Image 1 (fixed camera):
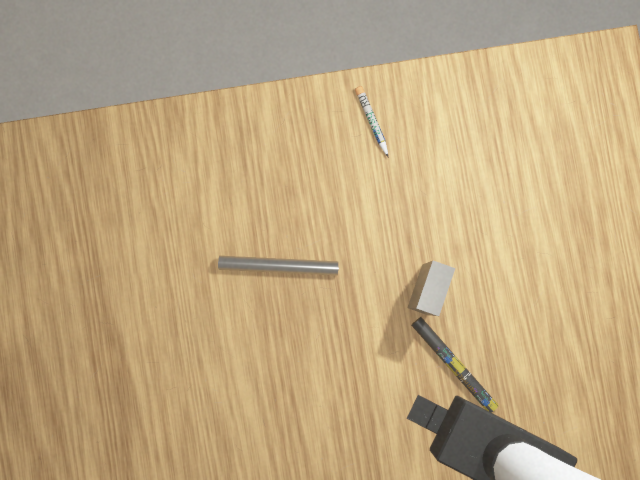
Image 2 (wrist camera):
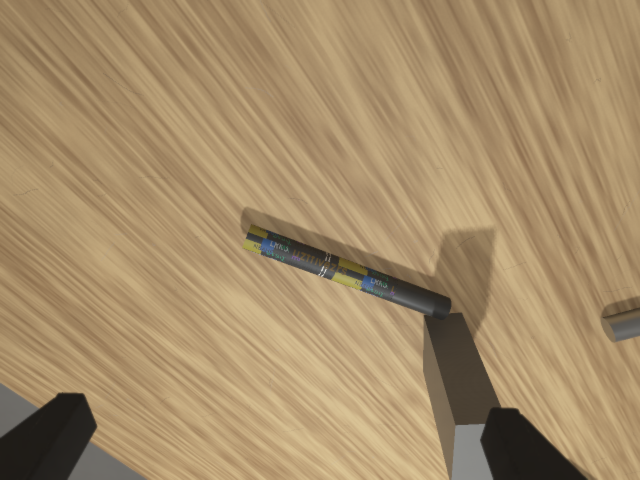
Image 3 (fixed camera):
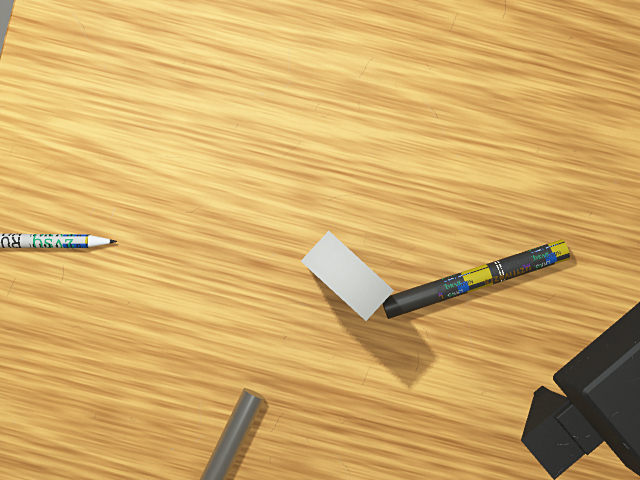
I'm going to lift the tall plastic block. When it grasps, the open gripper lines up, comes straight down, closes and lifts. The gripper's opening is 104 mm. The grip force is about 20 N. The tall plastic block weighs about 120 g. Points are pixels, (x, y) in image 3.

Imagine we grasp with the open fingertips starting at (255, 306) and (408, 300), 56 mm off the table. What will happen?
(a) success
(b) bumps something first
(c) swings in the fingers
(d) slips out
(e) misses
d
